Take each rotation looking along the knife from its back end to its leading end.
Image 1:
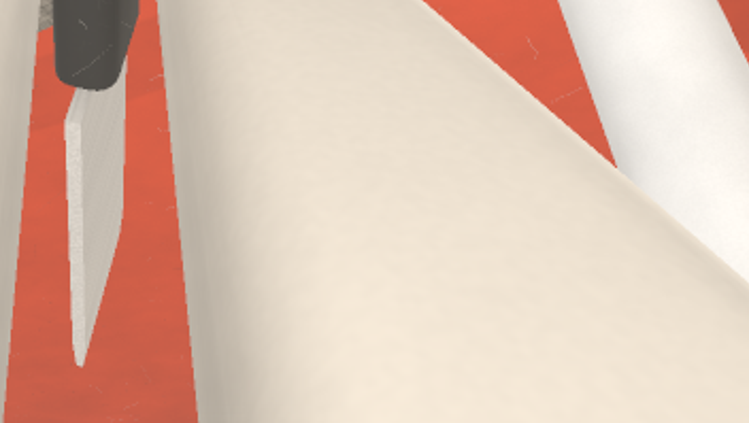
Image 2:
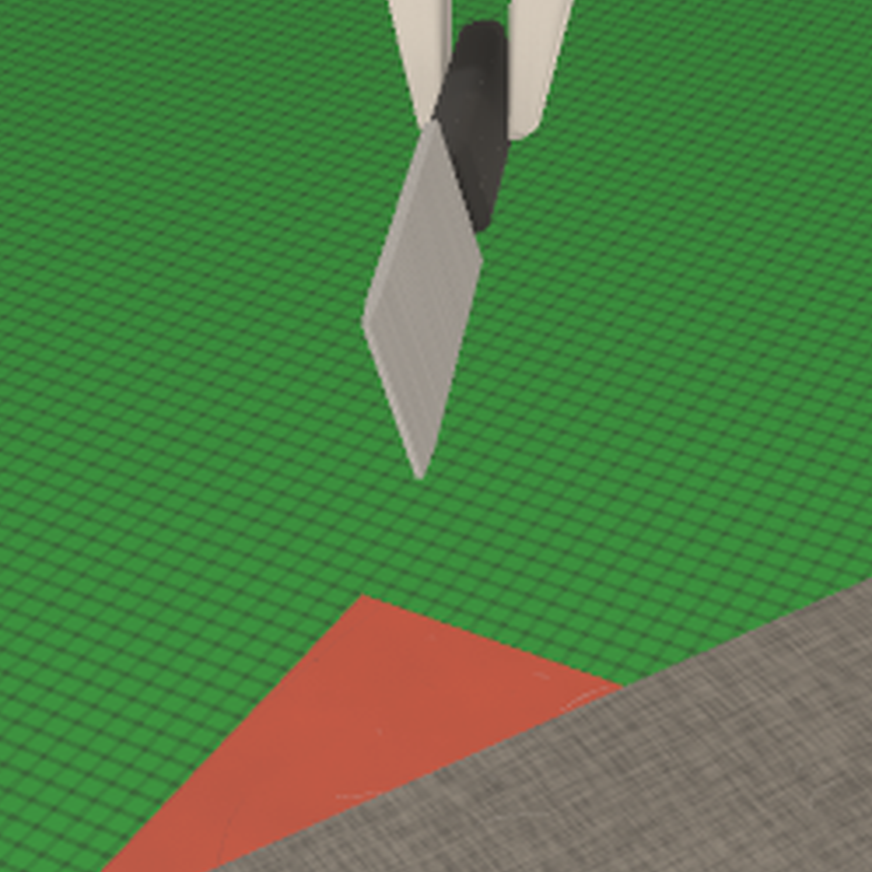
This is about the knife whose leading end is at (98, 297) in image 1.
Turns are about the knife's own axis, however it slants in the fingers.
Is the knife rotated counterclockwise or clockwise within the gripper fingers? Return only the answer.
Clockwise
